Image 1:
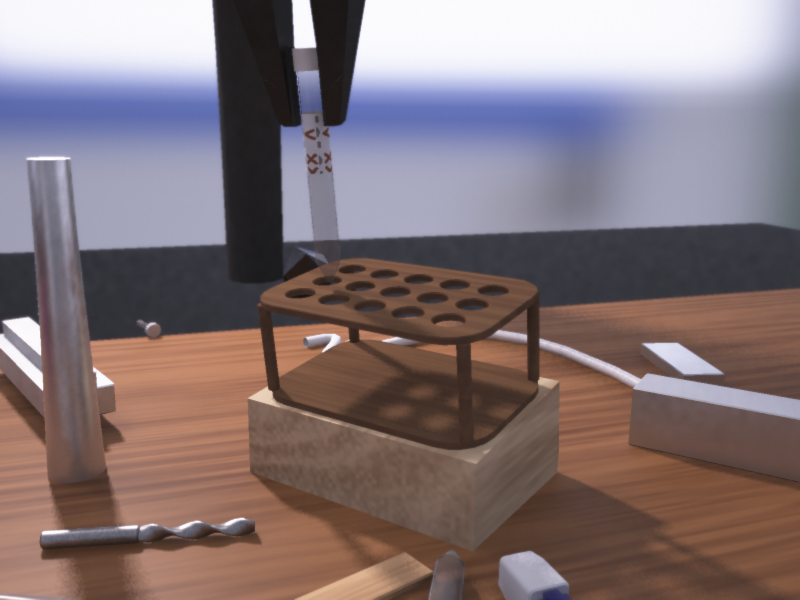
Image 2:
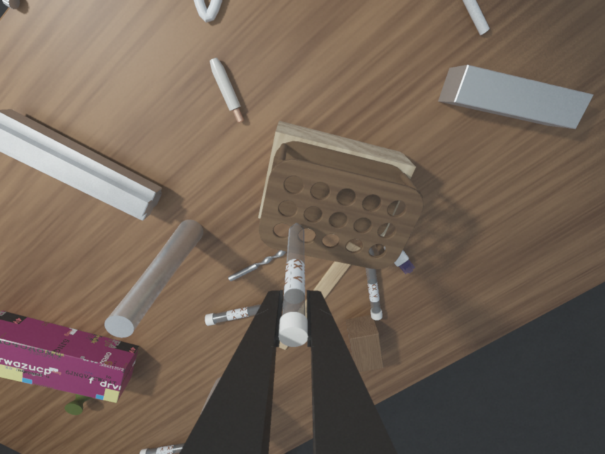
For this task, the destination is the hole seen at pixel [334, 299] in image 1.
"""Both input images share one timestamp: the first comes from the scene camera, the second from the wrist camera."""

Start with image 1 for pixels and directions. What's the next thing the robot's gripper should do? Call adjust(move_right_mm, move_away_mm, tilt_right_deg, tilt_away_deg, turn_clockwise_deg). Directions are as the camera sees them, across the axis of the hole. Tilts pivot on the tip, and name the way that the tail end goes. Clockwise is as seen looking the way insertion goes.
adjust(1.0, -13.4, 0, 0, 0)
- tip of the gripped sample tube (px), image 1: (330, 281)
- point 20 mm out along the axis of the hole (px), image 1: (329, 250)
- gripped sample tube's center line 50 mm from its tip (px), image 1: (318, 159)
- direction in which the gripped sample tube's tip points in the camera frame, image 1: [0.06, 0.94, 0.34]
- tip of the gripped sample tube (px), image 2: (296, 224)
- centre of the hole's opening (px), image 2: (306, 236)
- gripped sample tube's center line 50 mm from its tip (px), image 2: (295, 272)
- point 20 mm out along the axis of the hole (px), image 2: (307, 253)
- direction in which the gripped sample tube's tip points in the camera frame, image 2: [0.00, -0.51, 0.86]
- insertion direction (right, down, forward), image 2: [0.00, -0.51, 0.86]
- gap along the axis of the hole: 3.2 mm
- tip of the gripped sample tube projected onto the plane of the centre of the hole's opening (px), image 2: (296, 222)
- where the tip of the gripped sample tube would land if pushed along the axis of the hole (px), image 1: (330, 288)
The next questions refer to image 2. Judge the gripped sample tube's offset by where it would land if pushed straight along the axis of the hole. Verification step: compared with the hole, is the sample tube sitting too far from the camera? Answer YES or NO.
NO
